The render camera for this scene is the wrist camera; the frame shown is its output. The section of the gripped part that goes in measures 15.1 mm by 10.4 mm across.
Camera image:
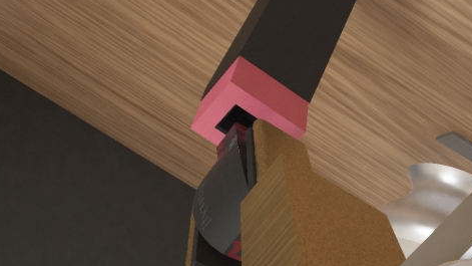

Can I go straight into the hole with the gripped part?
No. Tilt the gripped part's rear end 15.8° left and 9.1° farther from the camera, pivoting on its tip. Then push it straight in.

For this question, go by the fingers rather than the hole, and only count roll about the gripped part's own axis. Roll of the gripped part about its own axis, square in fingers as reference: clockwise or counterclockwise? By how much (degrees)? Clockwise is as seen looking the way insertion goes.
0.0°

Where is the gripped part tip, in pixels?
(243, 137)

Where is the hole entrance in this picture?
(246, 130)

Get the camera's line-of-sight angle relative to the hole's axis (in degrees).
40.9

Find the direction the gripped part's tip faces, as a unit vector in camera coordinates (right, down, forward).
[-0.13, -0.39, 0.91]

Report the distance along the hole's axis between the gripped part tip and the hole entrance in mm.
4.0 mm

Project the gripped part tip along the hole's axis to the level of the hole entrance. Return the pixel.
(245, 129)

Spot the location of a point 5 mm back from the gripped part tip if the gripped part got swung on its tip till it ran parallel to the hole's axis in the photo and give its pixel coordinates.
(240, 147)

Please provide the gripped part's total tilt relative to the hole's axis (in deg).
18.2
